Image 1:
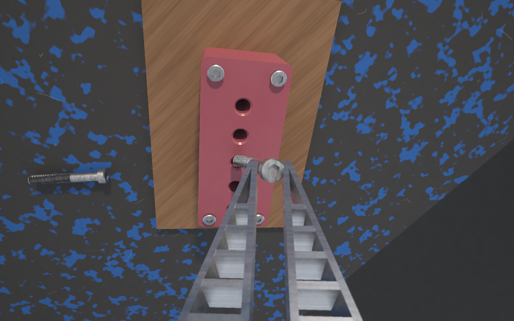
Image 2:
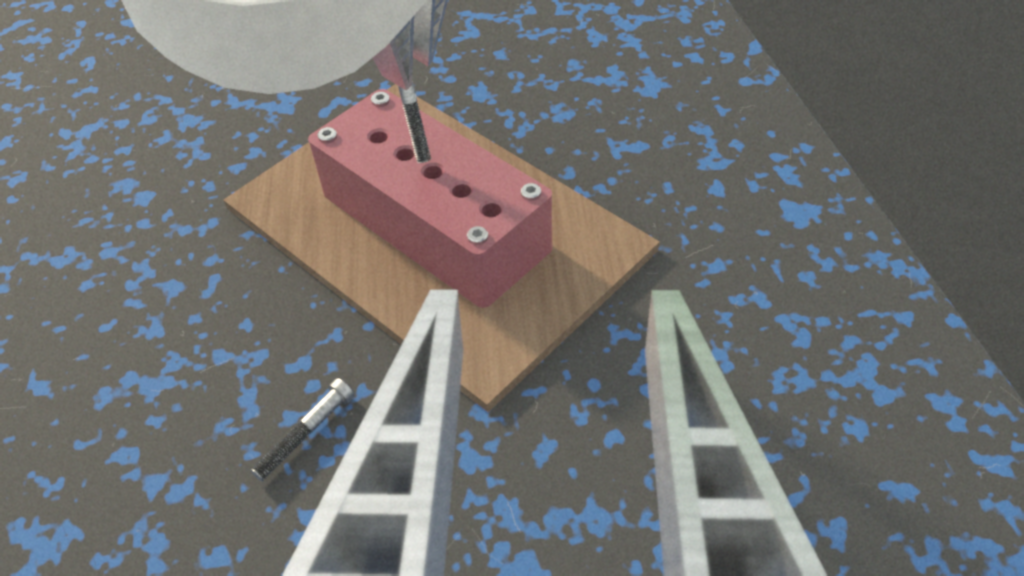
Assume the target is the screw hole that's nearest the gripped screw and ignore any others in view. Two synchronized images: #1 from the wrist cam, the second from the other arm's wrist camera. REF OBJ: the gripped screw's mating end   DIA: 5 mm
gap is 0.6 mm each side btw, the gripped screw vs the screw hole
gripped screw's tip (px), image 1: (238, 160)
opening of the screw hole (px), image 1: (237, 163)
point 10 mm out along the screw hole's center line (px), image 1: (239, 175)
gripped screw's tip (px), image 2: (424, 160)
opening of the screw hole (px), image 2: (432, 170)
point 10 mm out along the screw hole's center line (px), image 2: (429, 147)
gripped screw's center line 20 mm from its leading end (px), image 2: (409, 99)
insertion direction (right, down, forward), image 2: [0.04, 0.63, 0.78]
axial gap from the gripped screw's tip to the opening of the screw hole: 2.9 mm
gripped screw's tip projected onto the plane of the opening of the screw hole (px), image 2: (425, 167)
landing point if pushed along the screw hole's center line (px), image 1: (237, 157)
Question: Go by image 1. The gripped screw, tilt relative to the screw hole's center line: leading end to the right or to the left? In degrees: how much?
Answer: left, 17 degrees
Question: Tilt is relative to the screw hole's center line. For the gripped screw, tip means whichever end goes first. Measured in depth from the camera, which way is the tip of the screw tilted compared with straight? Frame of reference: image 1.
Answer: Away from the camera
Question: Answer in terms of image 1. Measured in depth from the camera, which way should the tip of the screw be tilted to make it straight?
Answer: Toward the camera
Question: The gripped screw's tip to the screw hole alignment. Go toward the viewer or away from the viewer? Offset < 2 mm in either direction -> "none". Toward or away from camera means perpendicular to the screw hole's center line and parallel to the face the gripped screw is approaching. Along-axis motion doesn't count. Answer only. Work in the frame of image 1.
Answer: away
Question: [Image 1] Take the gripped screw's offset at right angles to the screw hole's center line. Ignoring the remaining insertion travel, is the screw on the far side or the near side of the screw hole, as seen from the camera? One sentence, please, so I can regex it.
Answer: It is on the near side.
